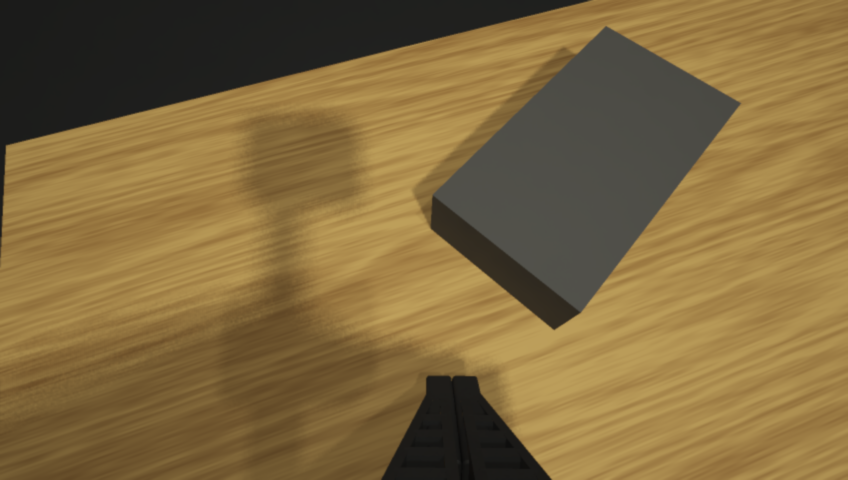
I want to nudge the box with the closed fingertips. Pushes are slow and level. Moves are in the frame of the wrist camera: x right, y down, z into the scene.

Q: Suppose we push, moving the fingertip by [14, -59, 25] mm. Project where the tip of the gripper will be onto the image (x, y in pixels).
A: [482, 208]

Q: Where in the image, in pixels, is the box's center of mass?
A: [581, 167]

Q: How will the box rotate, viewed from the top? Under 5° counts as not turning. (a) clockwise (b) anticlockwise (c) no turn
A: a

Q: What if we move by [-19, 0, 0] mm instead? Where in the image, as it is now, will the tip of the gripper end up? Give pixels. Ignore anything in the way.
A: [391, 388]

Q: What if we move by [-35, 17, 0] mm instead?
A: [342, 442]

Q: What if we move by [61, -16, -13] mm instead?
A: [667, 347]
